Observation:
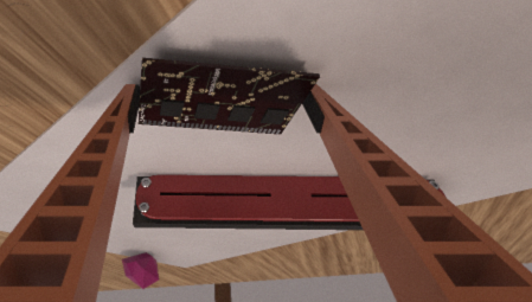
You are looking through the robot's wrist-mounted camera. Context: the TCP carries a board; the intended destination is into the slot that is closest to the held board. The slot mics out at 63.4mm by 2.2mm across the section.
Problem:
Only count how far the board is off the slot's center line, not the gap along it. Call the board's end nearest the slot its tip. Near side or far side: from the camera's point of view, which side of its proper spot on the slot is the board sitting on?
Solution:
Far side
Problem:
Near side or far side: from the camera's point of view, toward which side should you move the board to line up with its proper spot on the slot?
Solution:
Near side
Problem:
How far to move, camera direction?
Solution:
3 mm toward the camera.
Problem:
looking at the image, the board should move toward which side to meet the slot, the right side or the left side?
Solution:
the right side
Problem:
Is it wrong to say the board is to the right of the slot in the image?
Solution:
Yes
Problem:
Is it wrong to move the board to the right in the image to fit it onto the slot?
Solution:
No
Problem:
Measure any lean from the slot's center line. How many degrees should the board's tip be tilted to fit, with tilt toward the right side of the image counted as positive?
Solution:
8°
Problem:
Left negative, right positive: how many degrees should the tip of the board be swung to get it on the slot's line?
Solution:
8°
